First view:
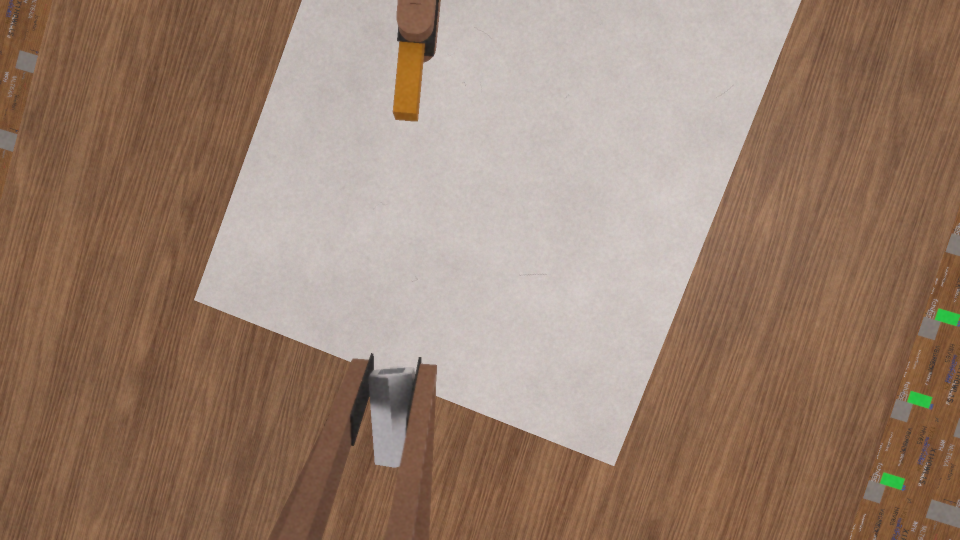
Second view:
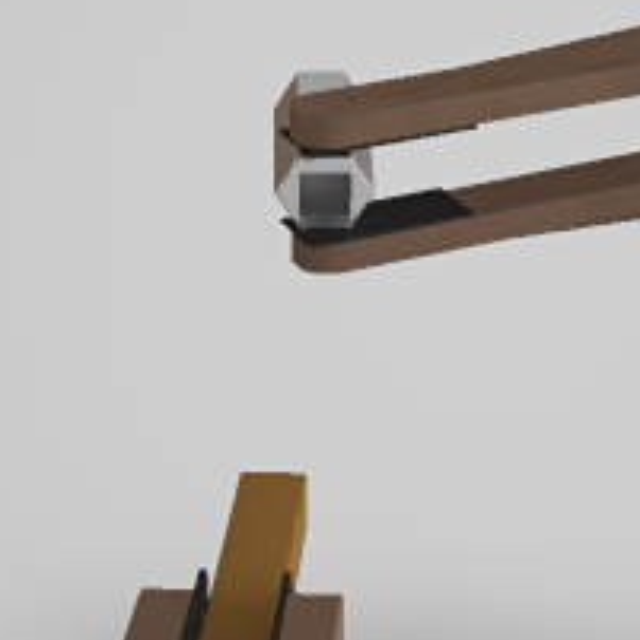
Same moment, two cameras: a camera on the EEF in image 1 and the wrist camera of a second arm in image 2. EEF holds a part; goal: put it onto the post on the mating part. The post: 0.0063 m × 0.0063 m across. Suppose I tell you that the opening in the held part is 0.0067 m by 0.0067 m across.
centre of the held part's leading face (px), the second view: (325,194)

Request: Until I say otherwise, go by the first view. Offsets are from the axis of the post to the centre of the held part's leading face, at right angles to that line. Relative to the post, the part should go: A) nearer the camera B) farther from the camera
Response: A

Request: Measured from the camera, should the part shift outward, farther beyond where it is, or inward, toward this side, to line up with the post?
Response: Inward
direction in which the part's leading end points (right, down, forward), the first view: [-0.07, -1.00, -0.03]

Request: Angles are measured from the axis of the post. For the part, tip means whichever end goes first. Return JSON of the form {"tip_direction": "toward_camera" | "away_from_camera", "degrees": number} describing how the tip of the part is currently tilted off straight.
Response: {"tip_direction": "toward_camera", "degrees": 5}

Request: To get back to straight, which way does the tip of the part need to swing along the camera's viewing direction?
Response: Away from the camera
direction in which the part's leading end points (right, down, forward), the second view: [0.10, 0.56, -0.82]
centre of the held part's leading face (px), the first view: (391,371)
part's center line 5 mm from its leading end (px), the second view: (324,174)
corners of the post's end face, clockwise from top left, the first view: (392,111), (416,113), (418,121), (395,119)
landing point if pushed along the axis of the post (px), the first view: (414,119)
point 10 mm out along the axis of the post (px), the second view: (286,445)
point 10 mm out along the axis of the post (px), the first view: (402,152)

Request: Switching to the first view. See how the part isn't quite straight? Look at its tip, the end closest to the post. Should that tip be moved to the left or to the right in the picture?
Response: Right
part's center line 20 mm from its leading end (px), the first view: (397,445)

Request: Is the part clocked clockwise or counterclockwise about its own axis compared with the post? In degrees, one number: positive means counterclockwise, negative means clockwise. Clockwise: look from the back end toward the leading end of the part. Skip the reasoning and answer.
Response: 0
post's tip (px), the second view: (274,500)
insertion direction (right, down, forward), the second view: [-0.01, 0.43, -0.90]
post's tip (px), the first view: (405,116)
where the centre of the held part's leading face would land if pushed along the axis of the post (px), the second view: (258,479)
